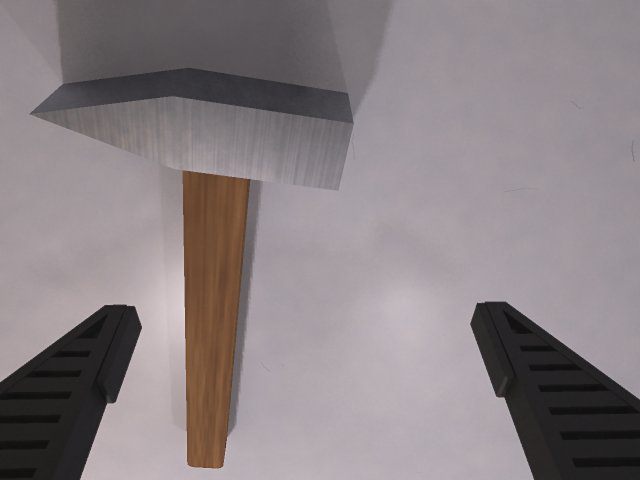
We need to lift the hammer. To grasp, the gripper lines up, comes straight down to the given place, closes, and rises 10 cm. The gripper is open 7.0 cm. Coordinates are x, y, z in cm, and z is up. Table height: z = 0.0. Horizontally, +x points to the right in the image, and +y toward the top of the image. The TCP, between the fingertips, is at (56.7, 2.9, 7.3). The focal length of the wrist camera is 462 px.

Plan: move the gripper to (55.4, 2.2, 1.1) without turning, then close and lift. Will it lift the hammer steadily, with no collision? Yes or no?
Yes

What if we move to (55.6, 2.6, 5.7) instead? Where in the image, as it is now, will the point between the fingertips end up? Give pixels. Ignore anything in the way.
(261, 273)

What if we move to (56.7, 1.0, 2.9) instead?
(308, 249)
